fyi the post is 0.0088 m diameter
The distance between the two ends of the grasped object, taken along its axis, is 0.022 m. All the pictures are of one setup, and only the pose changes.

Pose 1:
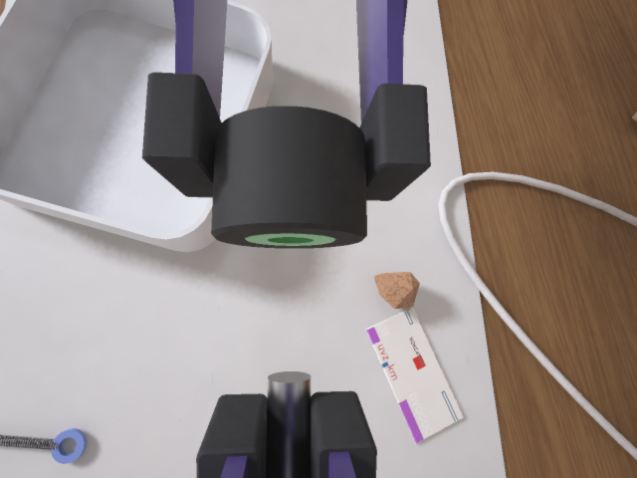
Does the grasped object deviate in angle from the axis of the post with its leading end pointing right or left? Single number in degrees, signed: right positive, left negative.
0.0

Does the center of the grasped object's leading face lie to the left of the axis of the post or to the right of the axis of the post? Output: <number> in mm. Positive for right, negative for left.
0
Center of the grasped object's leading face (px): [290, 240]
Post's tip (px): [289, 376]

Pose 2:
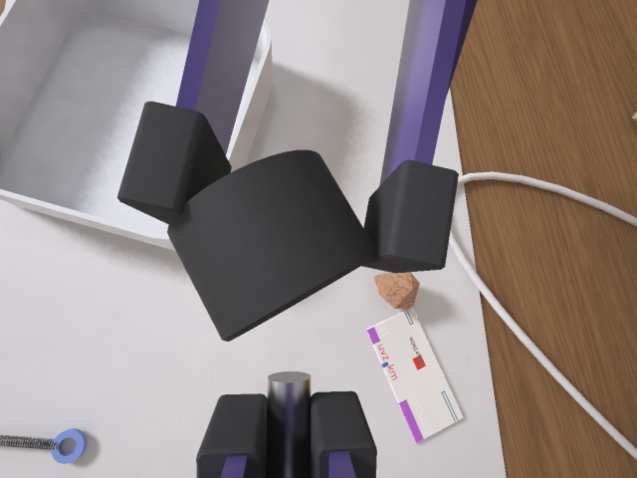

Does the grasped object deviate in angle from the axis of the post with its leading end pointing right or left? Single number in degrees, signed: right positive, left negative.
29.5

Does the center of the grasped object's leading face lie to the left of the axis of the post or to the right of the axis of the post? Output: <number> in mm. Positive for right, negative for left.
3
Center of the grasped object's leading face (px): [304, 297]
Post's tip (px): [289, 376]
